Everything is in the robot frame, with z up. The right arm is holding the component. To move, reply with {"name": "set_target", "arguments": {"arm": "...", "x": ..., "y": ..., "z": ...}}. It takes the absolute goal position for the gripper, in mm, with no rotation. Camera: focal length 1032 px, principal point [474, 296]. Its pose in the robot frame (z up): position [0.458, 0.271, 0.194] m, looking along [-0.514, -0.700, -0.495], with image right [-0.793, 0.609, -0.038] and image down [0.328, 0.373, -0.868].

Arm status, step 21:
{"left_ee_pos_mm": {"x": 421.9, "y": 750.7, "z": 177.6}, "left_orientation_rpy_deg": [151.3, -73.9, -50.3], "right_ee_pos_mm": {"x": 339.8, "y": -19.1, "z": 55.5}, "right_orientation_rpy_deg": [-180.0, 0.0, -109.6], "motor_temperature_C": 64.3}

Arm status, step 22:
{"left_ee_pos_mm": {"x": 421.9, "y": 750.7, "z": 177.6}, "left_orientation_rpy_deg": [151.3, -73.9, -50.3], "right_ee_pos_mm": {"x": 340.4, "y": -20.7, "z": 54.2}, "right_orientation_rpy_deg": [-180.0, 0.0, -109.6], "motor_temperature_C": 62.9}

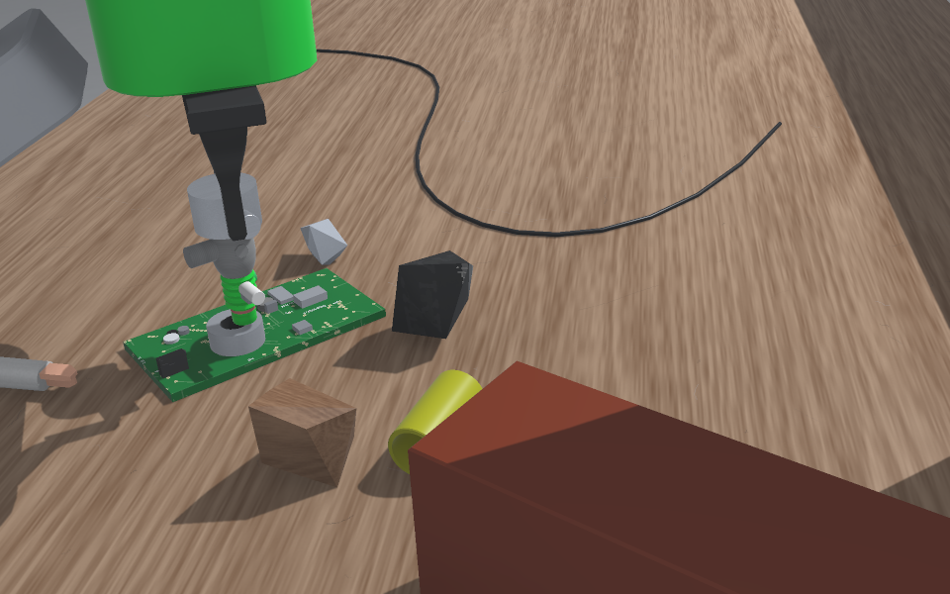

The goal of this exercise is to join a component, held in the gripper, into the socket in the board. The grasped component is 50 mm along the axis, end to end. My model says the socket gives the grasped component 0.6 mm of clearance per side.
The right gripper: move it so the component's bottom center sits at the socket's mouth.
{"name": "set_target", "arguments": {"arm": "right", "x": 342.5, "y": -25.5, "z": 51.8}}
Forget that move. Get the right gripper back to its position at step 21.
{"name": "set_target", "arguments": {"arm": "right", "x": 339.8, "y": -19.1, "z": 55.5}}
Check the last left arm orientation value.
[151.3, -73.9, -50.3]
